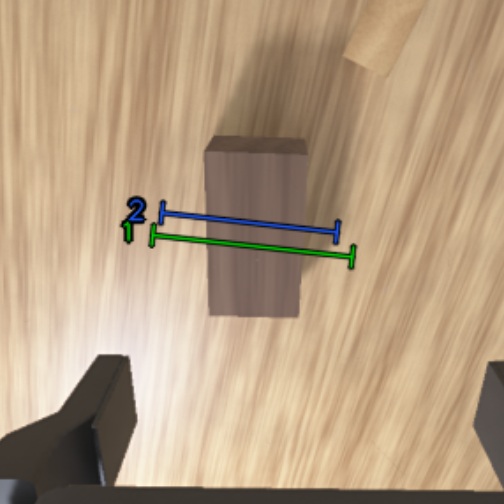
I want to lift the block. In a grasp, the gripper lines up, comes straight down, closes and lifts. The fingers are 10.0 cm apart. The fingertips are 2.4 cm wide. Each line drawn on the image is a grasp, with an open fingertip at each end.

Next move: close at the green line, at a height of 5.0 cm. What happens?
The fingers miss it, and close on air.
